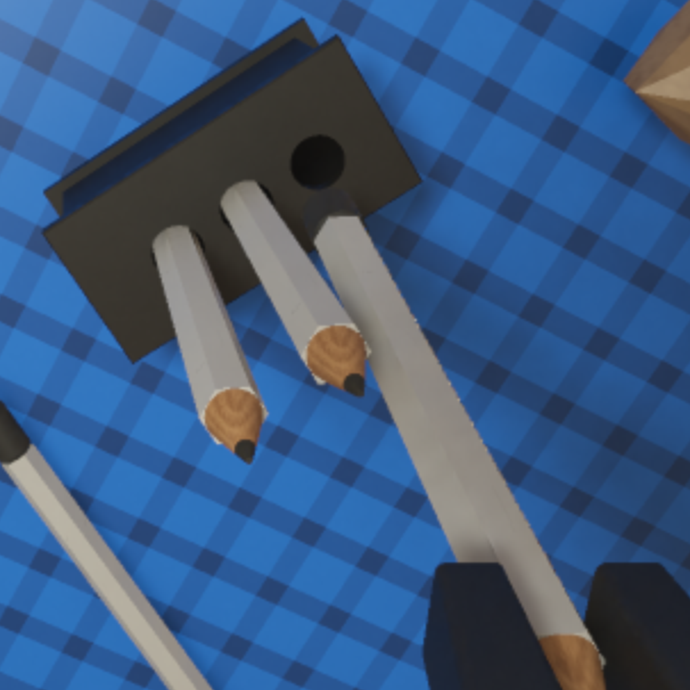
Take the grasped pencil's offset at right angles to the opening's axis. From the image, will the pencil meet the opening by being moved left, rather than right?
No
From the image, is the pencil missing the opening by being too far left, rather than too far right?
Yes
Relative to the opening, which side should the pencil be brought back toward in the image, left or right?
Right
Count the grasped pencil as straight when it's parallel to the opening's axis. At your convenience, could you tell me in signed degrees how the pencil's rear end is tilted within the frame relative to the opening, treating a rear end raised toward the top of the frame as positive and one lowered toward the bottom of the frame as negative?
-6.9°
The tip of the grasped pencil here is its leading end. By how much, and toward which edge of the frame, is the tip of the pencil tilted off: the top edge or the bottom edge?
6.9° toward the top edge
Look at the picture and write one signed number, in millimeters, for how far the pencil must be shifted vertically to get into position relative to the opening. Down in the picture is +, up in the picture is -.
-3.8 mm
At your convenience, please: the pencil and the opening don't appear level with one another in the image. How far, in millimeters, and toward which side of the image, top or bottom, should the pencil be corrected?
Toward the top, 3.8 mm
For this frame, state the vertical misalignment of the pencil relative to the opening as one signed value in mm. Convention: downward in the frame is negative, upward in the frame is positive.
-3.8 mm
